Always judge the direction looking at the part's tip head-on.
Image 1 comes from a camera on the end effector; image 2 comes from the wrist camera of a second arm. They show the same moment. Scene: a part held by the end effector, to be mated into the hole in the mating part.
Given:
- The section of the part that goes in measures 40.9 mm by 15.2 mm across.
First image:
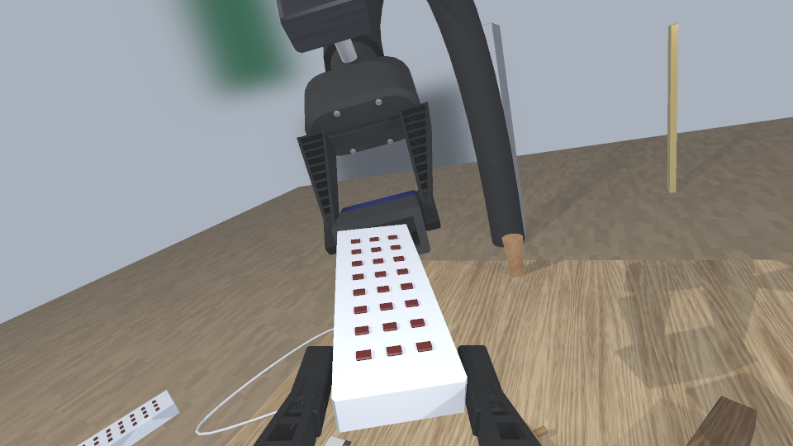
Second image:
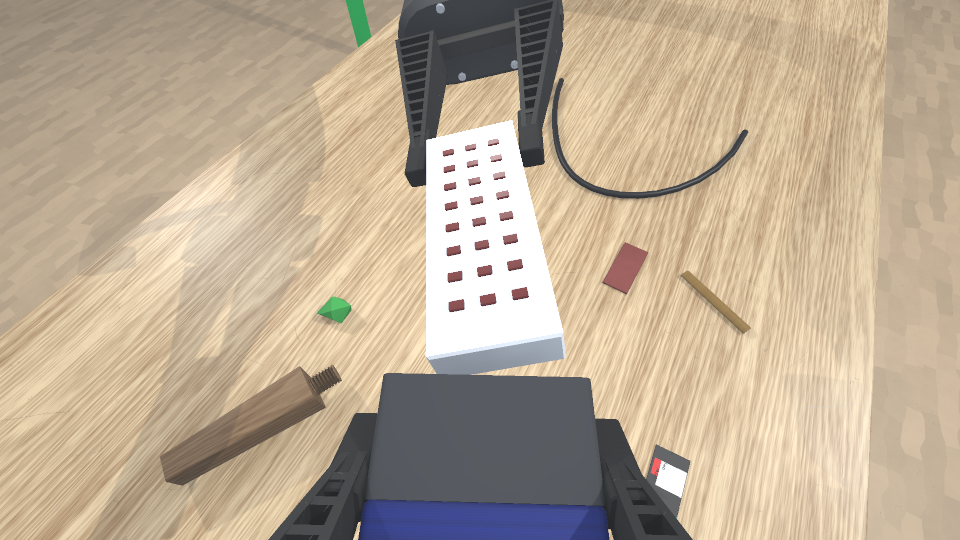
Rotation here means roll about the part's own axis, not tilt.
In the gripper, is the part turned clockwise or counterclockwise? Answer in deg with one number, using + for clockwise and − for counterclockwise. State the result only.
3
